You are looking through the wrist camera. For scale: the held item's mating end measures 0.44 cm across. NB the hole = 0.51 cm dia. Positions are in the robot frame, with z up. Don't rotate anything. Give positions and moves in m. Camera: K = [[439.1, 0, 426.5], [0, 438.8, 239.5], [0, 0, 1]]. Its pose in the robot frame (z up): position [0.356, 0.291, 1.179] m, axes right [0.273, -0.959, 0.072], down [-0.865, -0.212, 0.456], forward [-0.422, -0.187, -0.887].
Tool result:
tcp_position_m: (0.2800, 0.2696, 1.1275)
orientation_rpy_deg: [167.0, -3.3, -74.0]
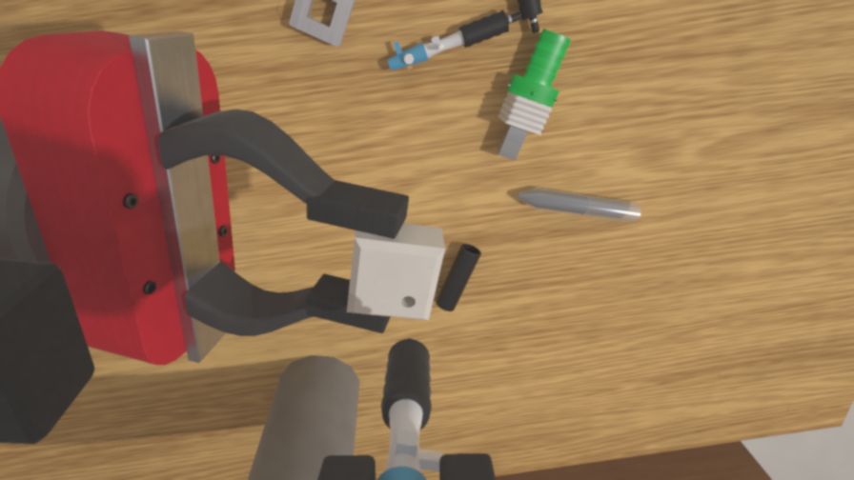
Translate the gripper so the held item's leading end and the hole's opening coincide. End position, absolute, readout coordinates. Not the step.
(0.2830, 0.2702, 1.1094)
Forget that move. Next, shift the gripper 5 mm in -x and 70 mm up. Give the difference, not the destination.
(-0.0050, 0.0000, 0.0700)
